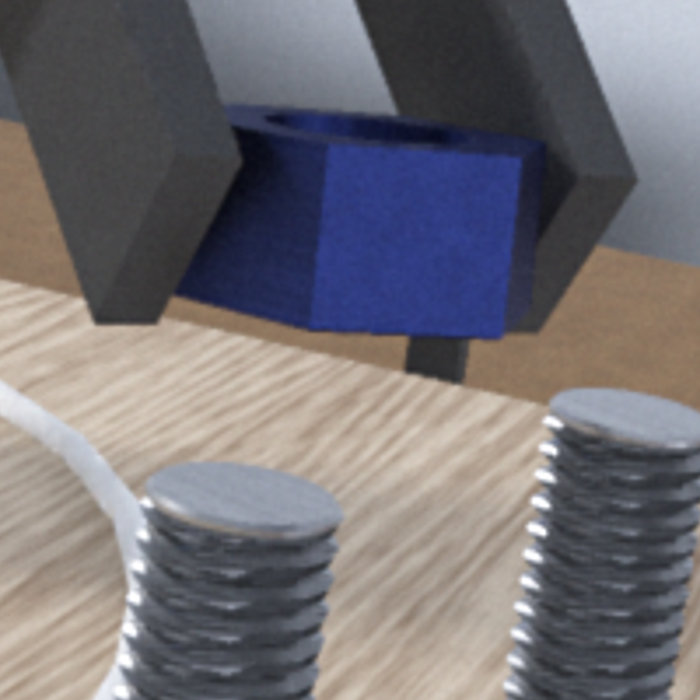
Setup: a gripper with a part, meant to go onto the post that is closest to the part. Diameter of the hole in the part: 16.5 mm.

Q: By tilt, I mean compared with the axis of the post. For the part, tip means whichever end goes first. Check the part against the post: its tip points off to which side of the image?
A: Right

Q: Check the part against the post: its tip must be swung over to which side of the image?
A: Left

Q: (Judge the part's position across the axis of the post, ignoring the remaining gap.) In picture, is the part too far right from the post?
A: Yes

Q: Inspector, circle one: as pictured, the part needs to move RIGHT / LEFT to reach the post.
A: Left

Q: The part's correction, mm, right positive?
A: -6.0 mm

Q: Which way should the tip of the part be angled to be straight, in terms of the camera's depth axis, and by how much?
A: Away from the camera, 4°

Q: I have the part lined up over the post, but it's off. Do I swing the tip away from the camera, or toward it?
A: Away from the camera.
